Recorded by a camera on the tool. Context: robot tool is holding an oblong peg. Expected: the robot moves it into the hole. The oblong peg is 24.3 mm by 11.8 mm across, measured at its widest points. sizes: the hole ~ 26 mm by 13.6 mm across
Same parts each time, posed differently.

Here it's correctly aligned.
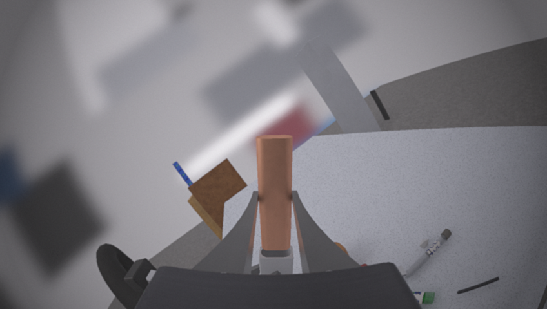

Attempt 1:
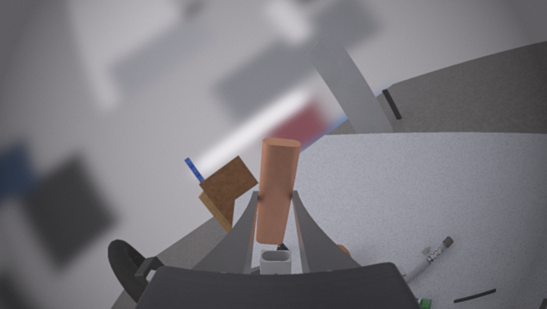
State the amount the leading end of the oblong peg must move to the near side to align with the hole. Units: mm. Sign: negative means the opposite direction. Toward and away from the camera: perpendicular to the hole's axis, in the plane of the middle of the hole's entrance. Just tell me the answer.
+1
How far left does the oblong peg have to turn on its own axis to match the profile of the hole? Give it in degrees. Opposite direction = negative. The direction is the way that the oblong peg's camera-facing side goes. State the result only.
+4
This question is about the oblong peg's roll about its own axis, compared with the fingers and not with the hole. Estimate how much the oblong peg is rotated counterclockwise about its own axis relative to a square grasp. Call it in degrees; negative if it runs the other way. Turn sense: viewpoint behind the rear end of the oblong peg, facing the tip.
-1
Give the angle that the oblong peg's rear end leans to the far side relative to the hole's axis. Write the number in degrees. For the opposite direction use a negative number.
-10
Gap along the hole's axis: 20 mm

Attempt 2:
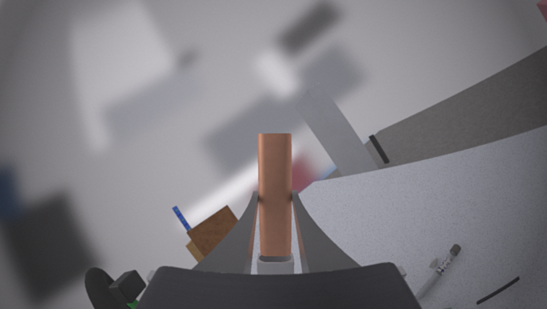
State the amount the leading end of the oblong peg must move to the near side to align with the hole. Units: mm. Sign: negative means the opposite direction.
0
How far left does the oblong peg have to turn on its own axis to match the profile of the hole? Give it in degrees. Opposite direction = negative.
0
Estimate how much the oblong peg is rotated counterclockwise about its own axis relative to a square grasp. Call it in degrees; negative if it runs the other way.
0
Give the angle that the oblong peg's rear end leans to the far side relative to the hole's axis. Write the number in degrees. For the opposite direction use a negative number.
0
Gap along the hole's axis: 5 mm

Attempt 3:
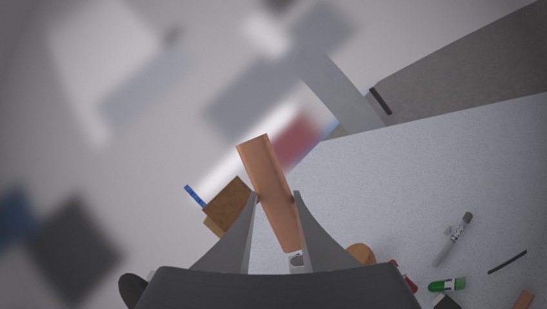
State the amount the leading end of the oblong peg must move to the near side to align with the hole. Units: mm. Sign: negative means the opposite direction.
0
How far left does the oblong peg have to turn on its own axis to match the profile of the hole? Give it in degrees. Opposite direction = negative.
-5
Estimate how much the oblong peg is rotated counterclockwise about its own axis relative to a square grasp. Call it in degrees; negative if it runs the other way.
-7
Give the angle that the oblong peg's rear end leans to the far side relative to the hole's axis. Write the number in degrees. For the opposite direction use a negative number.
+5
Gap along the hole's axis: 16 mm

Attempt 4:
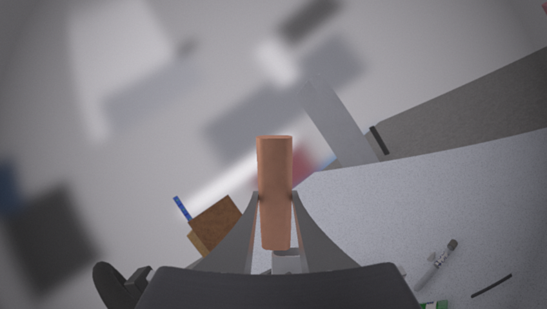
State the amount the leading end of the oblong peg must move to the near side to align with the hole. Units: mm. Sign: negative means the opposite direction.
-2
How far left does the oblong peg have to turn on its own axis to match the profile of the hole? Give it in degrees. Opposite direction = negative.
-4
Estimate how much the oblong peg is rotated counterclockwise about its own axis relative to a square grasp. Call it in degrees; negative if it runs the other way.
-4
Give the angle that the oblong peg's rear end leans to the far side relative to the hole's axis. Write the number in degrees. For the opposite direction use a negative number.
-11
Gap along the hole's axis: 7 mm

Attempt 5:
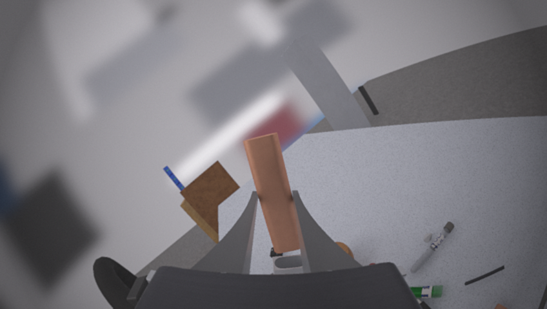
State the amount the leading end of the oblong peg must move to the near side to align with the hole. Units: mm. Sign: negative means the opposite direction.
+8
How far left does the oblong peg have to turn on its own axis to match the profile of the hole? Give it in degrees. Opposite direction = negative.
-4
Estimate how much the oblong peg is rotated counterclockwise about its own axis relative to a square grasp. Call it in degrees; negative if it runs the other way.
-1
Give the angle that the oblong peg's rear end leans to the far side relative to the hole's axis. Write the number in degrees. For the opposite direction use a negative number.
+5
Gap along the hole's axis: 10 mm

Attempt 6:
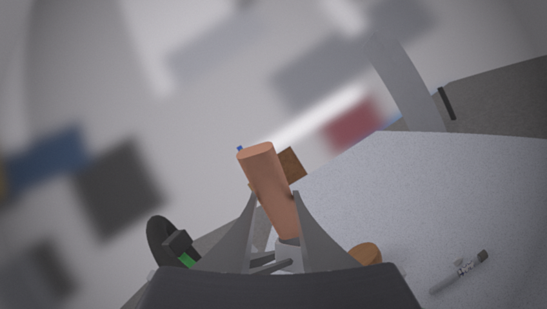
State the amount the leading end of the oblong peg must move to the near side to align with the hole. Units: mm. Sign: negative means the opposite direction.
0
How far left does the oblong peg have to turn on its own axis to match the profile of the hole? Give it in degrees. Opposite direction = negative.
+19
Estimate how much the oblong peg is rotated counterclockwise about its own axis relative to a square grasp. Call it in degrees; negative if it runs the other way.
+3
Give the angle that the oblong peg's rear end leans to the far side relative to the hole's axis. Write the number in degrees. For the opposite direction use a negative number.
-16
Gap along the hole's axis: 9 mm

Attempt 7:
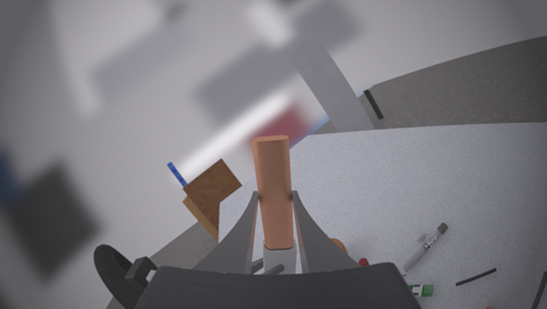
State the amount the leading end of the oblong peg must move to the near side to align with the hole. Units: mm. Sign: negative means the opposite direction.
-2
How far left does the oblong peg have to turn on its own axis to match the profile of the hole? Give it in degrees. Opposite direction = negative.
-2
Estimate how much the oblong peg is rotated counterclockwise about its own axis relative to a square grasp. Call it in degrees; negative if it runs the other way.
0
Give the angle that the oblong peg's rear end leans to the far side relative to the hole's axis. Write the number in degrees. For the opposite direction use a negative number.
-3
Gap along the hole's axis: 3 mm
